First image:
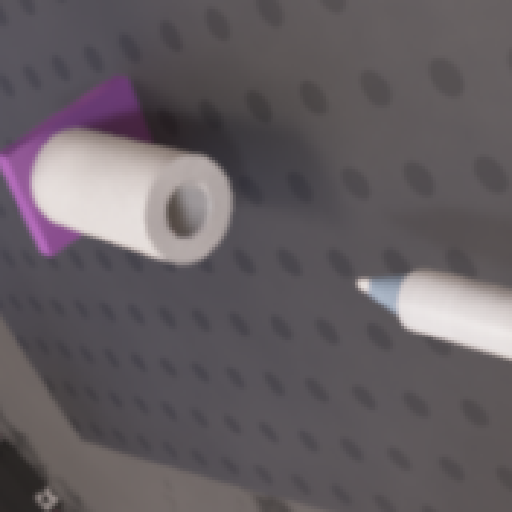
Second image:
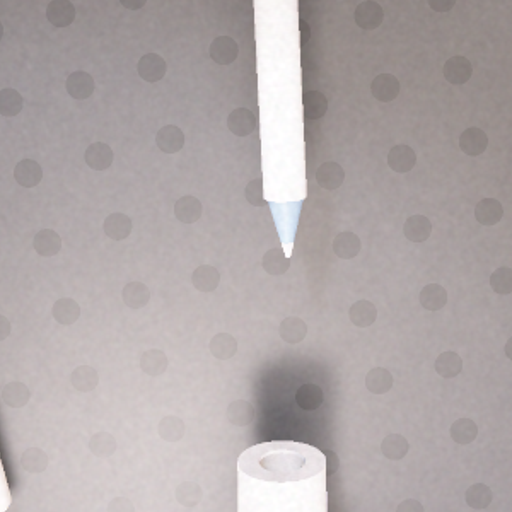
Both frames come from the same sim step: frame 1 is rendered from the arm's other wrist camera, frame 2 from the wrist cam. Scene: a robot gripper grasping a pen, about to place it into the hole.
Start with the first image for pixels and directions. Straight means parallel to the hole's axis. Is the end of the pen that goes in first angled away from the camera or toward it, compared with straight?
away
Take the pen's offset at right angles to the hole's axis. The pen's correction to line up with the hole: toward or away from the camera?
Away
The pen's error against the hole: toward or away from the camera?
Toward
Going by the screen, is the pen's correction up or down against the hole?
The correction is up on the screen.
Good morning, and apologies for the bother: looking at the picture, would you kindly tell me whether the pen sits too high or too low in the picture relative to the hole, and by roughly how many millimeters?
Too low, by 3.5 mm
